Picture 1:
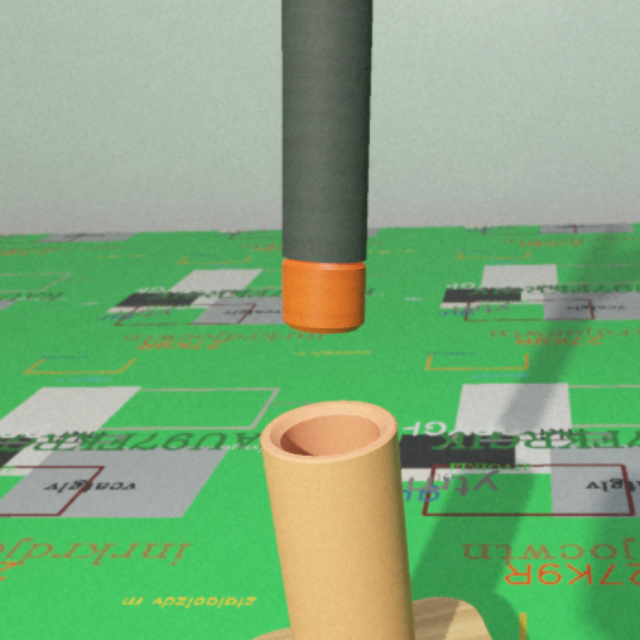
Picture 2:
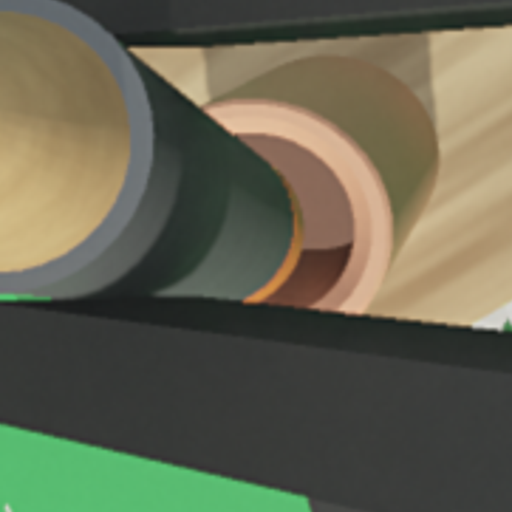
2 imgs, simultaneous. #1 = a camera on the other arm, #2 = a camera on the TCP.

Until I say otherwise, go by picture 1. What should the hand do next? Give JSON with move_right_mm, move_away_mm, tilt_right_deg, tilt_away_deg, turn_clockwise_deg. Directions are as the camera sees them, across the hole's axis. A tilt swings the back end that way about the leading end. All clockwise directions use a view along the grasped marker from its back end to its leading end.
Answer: {"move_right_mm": -1.1, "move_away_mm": -2.0, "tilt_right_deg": -7, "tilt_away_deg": -7, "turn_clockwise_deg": 0}
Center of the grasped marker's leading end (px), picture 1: [324, 326]
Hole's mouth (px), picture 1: [329, 428]
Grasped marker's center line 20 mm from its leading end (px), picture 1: [325, 191]
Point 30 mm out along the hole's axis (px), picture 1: [306, 240]
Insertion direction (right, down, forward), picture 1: [0.03, 0.90, 0.43]
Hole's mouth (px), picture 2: [249, 229]
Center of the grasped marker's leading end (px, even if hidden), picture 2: [217, 228]
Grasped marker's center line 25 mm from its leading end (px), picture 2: [176, 212]
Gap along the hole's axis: 16.2 mm
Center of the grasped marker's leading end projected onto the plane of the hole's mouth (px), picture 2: [247, 202]
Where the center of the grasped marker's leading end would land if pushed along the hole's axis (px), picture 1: [335, 422]
